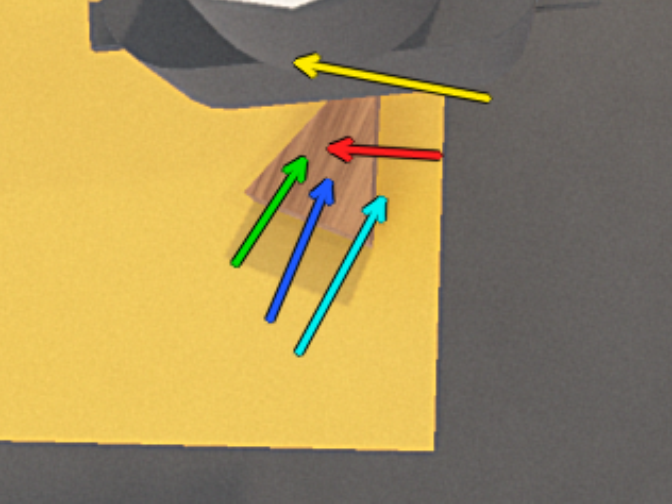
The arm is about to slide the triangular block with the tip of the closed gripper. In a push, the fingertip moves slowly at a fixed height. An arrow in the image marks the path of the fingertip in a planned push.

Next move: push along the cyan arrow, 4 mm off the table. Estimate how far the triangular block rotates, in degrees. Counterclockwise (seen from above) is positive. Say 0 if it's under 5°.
34
